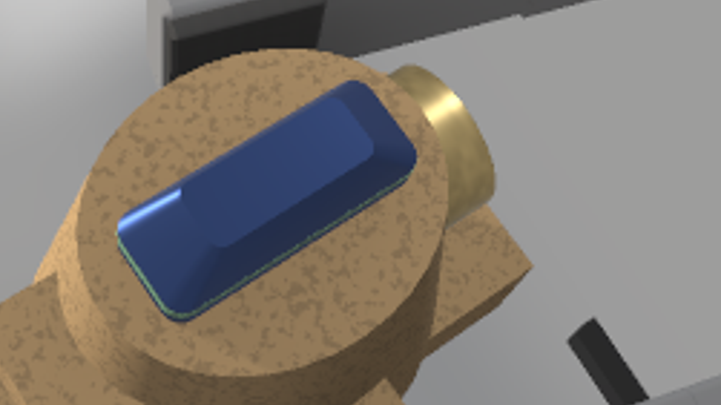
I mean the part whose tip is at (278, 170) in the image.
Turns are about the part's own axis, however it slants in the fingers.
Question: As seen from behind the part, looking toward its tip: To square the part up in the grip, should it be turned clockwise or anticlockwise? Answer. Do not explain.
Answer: Anticlockwise
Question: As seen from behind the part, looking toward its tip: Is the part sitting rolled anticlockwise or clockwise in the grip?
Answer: Clockwise
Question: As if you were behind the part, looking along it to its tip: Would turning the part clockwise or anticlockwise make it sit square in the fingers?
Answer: Anticlockwise
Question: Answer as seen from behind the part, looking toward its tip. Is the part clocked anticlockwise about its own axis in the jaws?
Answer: No
